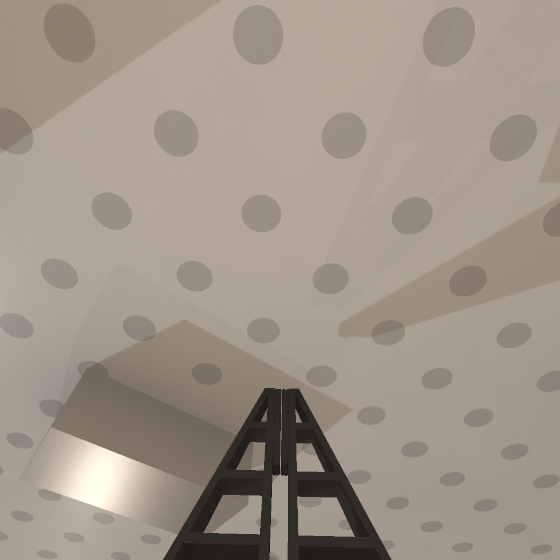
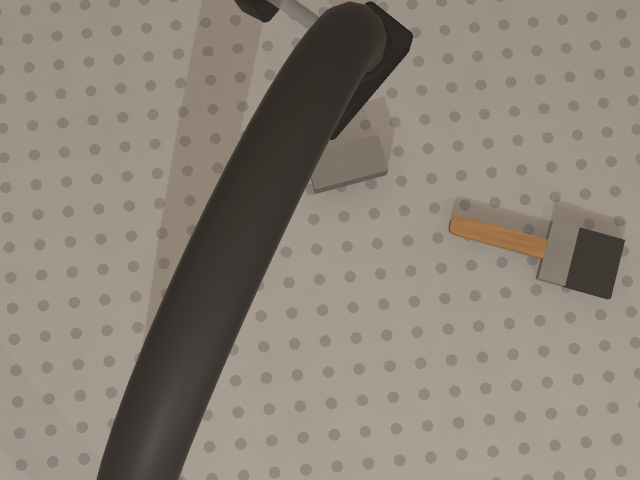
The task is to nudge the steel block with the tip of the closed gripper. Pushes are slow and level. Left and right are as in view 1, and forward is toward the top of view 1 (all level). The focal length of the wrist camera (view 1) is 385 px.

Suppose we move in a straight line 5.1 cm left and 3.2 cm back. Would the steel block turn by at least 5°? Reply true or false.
true

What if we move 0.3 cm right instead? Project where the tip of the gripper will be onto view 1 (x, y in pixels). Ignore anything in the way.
[291, 394]
